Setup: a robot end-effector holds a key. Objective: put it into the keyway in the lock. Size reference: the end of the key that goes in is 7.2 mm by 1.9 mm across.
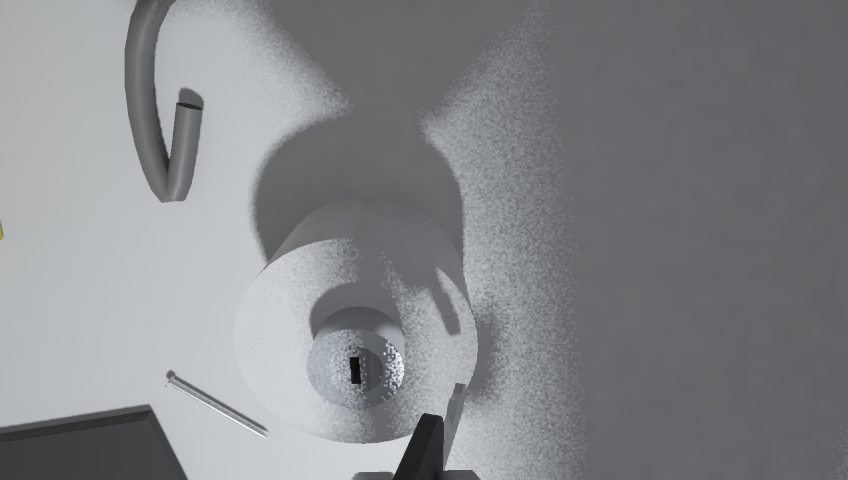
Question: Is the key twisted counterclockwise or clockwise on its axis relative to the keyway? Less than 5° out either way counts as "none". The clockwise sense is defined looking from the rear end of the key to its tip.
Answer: none
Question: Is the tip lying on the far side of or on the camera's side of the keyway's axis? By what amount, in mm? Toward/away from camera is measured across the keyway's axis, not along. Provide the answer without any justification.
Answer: 2.9 mm to the far side
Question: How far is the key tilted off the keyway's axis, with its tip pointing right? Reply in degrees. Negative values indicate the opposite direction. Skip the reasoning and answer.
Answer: +17
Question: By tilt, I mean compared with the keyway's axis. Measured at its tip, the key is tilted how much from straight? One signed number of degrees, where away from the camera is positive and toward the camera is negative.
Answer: +7°
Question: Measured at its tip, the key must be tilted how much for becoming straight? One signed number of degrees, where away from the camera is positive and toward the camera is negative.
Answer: -7°
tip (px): (461, 387)
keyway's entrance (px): (355, 370)
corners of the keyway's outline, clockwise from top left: (349, 356), (359, 356), (361, 383), (351, 383)
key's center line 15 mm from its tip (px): (448, 428)
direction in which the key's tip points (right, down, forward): [0.27, -0.23, 0.94]
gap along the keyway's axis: 1.9 mm
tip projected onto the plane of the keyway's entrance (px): (461, 382)
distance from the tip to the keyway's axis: 25.0 mm
